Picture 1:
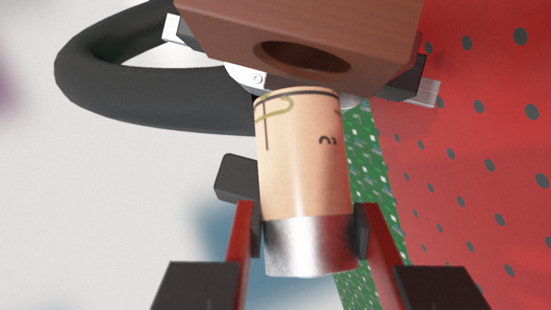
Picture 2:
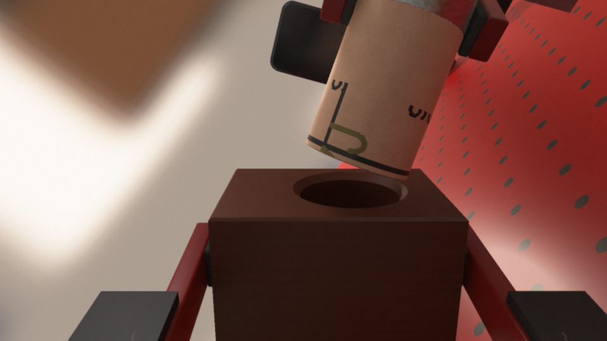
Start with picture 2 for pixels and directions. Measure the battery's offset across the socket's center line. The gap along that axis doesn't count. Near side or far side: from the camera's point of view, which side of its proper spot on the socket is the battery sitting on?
Near side
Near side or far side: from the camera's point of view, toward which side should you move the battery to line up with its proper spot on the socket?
Far side
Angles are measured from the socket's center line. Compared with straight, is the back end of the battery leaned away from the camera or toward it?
Away from the camera
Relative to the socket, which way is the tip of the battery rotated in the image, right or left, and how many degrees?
Left, 19 degrees
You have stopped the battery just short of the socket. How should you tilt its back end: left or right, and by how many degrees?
Left, 19°
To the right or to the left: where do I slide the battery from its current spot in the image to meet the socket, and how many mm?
To the left, 1.3 mm
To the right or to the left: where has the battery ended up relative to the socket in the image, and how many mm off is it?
To the right, 1.3 mm
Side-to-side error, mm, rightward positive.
1.3 mm
